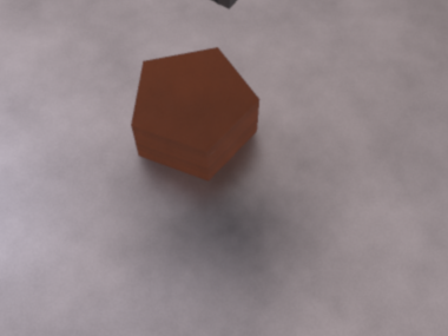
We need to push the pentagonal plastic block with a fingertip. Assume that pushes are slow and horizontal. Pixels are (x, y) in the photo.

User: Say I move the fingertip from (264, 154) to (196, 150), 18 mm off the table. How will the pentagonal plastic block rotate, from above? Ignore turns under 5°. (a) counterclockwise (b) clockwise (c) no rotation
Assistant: b
